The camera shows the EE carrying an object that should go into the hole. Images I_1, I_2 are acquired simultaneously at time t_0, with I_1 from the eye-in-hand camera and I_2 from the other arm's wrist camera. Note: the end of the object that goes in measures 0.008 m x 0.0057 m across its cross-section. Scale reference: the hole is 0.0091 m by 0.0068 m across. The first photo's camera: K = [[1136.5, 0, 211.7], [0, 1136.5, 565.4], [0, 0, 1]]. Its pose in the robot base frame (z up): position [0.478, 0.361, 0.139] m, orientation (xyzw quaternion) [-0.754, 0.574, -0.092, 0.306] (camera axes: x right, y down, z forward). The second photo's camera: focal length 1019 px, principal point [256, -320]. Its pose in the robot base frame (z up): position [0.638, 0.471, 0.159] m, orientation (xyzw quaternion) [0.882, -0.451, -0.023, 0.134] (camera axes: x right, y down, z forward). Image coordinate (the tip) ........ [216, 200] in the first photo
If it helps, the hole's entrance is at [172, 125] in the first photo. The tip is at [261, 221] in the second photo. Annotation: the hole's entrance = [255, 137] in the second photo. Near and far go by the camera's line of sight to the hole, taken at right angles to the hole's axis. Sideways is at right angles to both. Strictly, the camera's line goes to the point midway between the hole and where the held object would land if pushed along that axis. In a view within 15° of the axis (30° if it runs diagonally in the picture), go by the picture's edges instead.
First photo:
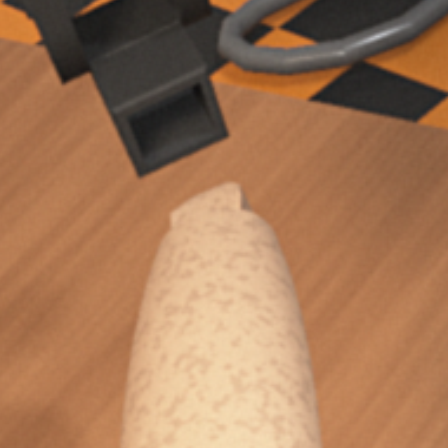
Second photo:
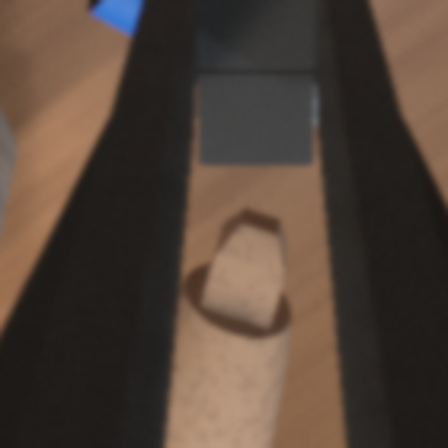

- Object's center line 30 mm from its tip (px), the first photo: [218, 381]
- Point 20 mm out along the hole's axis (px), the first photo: [222, 220]
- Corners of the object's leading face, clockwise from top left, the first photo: [192, 196], [227, 181], [239, 204], [204, 218]
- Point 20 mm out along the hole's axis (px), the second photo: [255, 289]
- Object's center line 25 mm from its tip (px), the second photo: [205, 407]
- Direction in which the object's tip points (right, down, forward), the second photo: [0.26, -0.95, -0.15]
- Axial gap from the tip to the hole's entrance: 13.0 mm
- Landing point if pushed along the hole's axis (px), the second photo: [261, 122]
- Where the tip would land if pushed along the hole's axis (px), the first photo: [184, 140]

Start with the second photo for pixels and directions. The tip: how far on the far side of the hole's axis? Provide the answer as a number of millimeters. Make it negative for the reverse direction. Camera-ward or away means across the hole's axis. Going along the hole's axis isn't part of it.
2.4

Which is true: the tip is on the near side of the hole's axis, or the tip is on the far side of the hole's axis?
Far side

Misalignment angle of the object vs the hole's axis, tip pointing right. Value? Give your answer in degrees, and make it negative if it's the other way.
15

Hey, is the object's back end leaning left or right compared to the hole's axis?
Left

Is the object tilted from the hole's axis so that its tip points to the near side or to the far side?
Far side

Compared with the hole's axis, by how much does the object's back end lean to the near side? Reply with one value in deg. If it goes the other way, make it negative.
5

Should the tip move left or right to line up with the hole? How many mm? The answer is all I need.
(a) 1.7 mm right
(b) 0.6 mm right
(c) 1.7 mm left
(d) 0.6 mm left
d

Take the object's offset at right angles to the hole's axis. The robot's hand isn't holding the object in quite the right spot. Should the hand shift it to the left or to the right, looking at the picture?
It should shift it to the left.

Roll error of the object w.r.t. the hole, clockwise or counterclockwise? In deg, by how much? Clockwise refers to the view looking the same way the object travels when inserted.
Counterclockwise, 7 degrees
